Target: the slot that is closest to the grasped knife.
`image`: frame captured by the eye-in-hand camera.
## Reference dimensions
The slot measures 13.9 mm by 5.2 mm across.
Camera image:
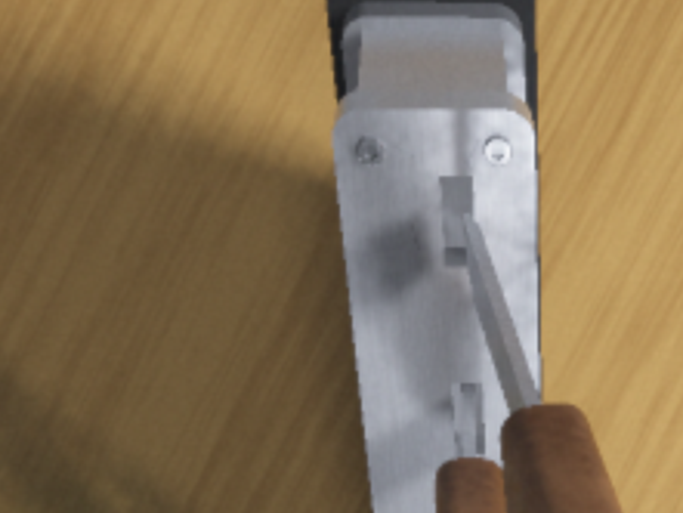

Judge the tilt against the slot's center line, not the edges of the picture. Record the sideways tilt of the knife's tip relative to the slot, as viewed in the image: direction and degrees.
Left, 7.4°
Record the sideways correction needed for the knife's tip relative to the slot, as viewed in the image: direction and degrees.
Right, 7.4°
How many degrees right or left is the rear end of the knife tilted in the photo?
7.4° right.
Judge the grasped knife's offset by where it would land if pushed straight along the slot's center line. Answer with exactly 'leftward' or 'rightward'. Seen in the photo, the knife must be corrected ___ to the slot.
leftward
